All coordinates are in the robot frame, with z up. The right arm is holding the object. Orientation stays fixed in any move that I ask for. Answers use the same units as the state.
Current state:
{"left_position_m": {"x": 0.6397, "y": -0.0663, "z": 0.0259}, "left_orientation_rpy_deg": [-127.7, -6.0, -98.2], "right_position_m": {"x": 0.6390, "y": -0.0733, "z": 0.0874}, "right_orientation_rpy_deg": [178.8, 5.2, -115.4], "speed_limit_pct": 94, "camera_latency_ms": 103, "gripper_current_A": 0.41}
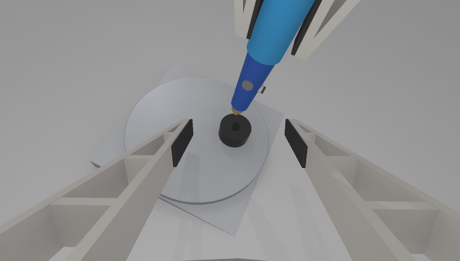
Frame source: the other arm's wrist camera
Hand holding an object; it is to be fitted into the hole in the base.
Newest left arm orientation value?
[-127.7, -6.0, -98.2]
